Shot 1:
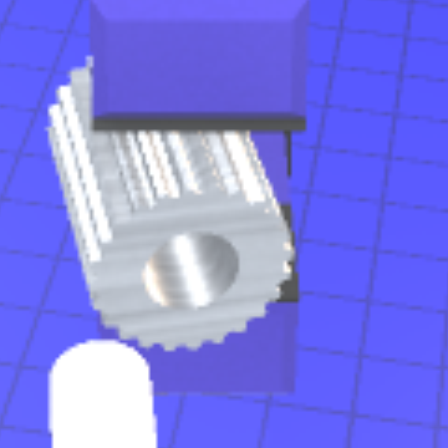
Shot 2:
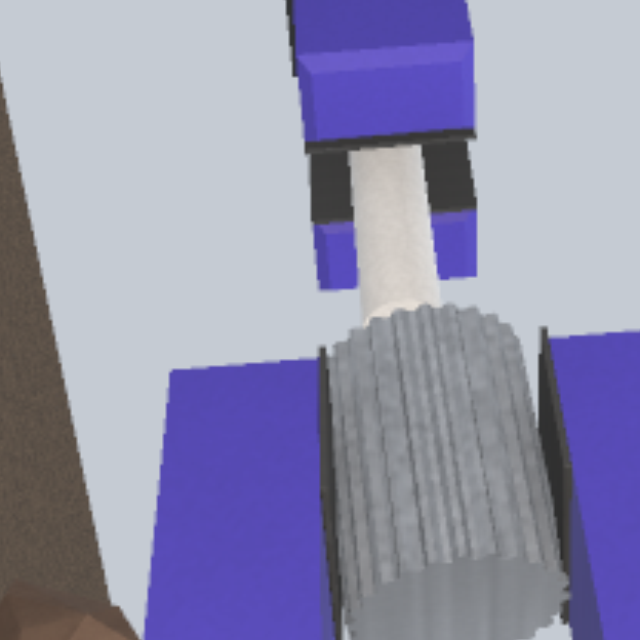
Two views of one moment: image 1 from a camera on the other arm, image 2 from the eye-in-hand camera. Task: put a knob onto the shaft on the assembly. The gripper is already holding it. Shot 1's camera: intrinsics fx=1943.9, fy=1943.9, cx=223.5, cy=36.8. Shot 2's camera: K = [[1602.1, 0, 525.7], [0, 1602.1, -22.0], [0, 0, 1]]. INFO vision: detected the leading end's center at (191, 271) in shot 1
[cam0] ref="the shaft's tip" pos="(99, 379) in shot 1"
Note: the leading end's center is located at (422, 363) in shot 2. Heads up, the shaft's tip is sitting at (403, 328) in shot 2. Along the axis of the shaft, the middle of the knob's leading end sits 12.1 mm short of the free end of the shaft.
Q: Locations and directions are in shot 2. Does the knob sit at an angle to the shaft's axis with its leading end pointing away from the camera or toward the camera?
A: toward

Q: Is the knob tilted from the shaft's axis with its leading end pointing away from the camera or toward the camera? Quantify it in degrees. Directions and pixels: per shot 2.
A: 7.1° toward

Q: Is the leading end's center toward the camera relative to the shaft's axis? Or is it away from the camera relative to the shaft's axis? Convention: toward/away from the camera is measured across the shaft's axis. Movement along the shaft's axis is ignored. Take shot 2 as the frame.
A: toward

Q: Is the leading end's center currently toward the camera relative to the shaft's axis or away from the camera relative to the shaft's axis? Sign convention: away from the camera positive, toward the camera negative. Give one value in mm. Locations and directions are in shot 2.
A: -8.5

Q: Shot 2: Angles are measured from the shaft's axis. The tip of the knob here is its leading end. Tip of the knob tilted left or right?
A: Left

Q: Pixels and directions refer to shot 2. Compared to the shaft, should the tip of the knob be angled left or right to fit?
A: Right.
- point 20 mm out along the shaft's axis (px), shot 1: (89, 232)
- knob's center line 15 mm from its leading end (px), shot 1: (158, 168)
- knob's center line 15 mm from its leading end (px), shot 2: (445, 515)
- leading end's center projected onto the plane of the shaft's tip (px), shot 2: (411, 267)
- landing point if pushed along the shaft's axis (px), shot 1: (205, 362)
